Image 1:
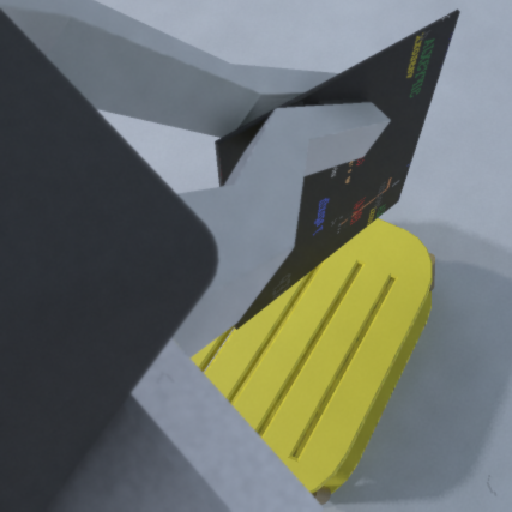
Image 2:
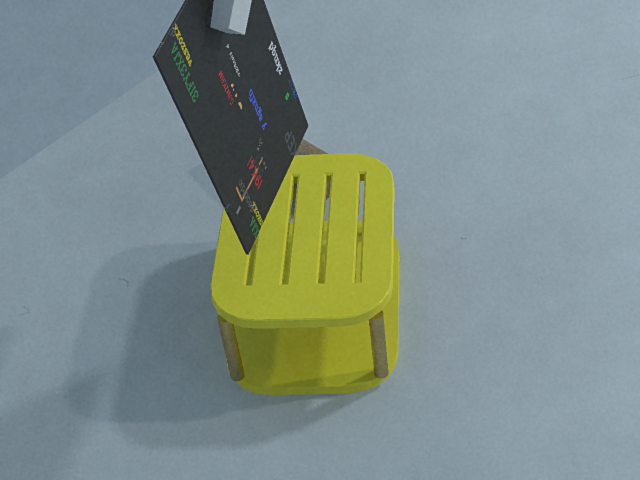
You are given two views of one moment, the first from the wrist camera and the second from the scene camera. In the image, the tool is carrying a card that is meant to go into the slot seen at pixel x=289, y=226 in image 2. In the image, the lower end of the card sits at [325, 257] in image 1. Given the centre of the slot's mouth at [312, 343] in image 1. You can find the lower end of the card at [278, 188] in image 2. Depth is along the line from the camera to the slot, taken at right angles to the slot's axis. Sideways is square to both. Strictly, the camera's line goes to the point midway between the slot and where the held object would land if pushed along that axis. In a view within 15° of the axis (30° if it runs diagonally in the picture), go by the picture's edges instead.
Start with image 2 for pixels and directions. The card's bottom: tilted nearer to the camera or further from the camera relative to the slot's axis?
Further
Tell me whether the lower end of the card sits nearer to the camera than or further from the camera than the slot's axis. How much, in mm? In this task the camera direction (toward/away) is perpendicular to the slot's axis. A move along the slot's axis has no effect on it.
16.6 mm nearer
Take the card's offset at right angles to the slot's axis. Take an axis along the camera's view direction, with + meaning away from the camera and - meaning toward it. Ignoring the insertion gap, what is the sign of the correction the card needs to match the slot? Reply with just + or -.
+
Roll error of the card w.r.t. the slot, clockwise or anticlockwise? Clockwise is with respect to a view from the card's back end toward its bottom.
Clockwise
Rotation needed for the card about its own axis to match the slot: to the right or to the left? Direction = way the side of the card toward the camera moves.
Right
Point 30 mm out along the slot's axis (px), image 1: [295, 318]
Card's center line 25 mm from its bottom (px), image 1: [332, 217]
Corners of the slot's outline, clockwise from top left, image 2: [292, 176], [297, 176], [286, 281], [281, 281]
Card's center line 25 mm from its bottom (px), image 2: [257, 136]
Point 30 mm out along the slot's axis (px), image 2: [279, 161]
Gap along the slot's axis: 32.6 mm
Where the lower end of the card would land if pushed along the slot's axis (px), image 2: [290, 260]
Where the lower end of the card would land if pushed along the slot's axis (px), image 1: [339, 291]
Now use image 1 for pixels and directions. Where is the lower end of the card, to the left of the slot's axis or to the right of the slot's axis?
Right
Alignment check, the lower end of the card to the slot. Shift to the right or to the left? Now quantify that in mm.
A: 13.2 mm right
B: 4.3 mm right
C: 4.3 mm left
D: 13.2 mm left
D
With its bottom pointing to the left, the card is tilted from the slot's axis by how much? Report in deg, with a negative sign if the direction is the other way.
11.2
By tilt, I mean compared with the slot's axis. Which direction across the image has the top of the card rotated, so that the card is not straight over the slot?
Right
